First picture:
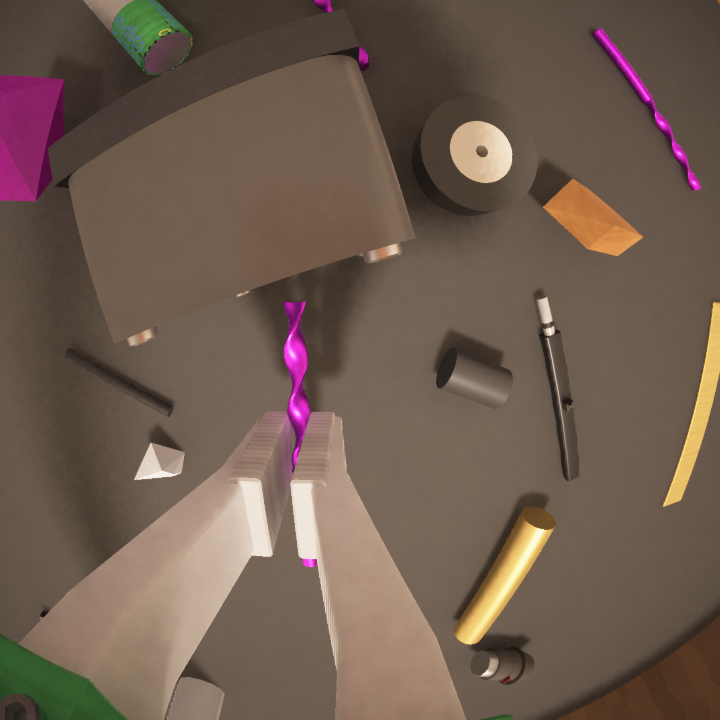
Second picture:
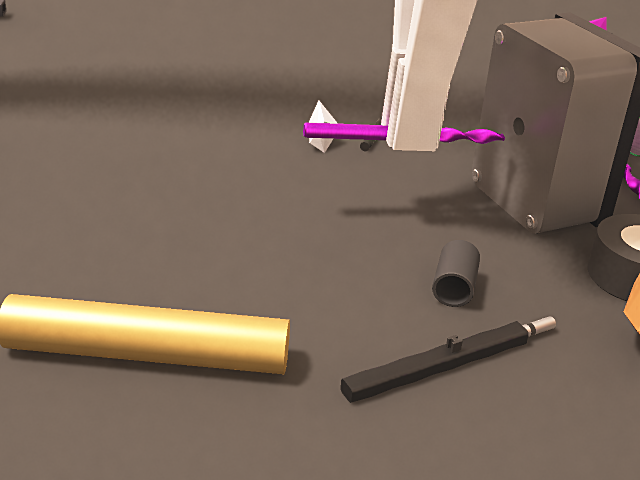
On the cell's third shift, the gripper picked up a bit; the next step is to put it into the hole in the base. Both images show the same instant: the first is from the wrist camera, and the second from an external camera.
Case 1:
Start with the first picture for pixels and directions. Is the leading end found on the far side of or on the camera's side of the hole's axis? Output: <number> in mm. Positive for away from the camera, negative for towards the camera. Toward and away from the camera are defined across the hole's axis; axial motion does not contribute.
4
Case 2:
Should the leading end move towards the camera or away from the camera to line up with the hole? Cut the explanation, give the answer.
Towards
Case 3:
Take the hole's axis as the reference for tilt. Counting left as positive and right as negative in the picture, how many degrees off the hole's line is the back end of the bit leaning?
17°
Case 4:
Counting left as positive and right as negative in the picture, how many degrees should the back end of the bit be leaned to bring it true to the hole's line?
-17°
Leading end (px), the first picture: (293, 301)
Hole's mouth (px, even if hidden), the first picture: (285, 275)
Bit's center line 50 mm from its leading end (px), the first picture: (303, 480)
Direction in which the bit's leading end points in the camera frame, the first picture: [0.00, -0.97, -0.23]
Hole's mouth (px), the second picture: (518, 126)
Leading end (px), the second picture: (502, 137)
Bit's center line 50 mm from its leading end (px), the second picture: (384, 132)
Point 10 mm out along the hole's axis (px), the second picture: (498, 129)
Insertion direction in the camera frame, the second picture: [0.91, -0.18, 0.37]
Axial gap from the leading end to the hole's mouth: 7 mm
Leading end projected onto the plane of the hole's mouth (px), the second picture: (515, 135)
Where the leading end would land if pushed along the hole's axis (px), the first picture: (285, 275)
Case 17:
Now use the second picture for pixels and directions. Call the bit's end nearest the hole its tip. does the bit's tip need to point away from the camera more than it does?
yes
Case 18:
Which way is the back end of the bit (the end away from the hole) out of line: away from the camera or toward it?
Away from the camera
